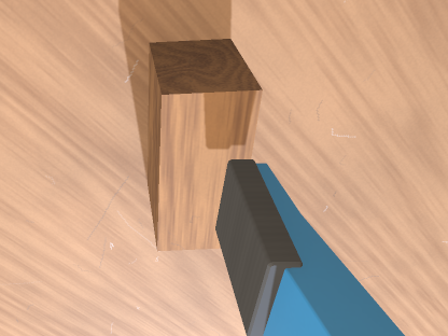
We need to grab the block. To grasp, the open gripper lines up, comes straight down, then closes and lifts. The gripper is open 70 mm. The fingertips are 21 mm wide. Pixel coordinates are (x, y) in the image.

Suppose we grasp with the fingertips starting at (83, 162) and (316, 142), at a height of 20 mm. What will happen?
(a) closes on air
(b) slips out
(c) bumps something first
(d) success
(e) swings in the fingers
d
